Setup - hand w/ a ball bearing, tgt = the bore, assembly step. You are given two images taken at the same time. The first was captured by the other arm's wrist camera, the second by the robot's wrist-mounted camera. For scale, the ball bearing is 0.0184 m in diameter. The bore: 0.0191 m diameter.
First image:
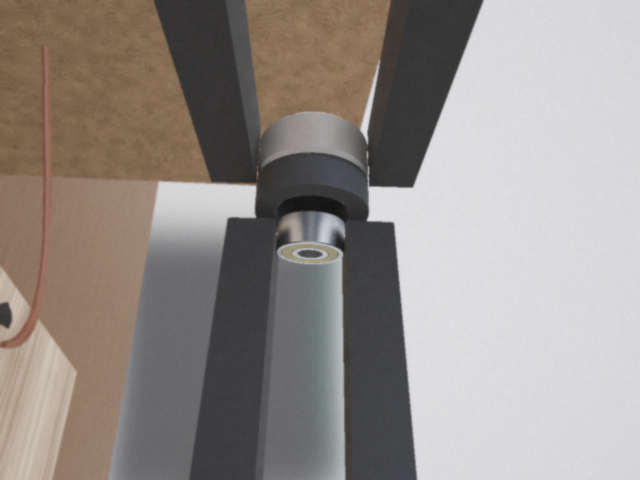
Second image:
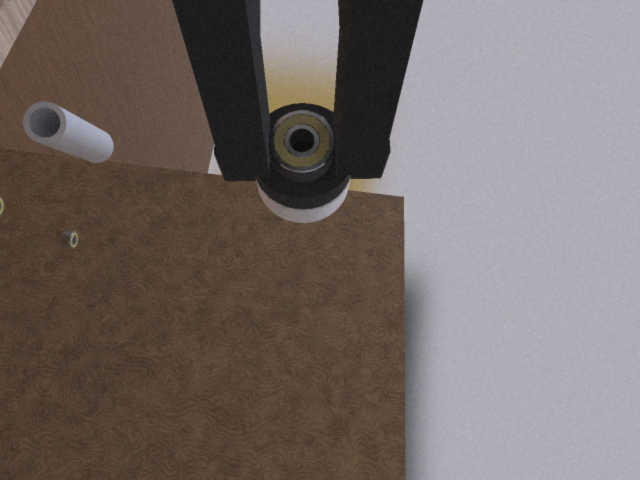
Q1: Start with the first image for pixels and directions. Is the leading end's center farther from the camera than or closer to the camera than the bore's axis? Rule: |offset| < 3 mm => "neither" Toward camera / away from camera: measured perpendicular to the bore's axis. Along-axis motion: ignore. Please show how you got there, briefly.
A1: The first image: leading end at (311, 225), bore at (311, 214)
The second image: leading end at (302, 152), bore at (302, 149)
Let g be the gap along the axis, d the offset away from the first image's camera, and s the offset to the right in the first image
s ≈ 0.0 mm
In the first image it looks 2.8 mm out along the axis: 0.88 g + 0.48 d = 2.8
In the second image it looks -0.9 mm out along the axis: 0.46 g - 0.89 d = -0.9
Solving: g = 2.1 mm, d = 2.1 mm
Answer: neither
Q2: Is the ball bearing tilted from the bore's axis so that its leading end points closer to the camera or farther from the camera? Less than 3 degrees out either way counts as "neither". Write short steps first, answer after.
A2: If it were straight, the ball bearing would be seen about 63° from end-on
It's seen about 68° from end-on
Its back end leans 68 - 63 = 5° farther from the camera, so its leading end points closer to the camera
Answer: Closer
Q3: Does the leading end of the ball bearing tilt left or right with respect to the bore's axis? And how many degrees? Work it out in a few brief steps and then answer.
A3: Leading end at (311, 225)
10 mm back along its center line: (309, 259)
If it were straight, that would be at (310, 258)
The difference has a component of 0.6 px left
At about 3.75 px/mm, that's 0.6 / 3.75 = 0.2 mm
Its back end leans asin(0.2 / 10) = 1° that way, so its leading end points right
Answer: 1 degree right
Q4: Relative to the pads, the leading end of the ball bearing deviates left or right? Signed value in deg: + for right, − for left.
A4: 1
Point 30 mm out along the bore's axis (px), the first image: (308, 321)
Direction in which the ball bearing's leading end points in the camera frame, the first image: [0.04, -0.94, 0.35]
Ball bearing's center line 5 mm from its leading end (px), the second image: (302, 145)
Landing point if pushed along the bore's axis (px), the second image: (302, 155)
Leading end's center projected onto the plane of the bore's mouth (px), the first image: (311, 218)
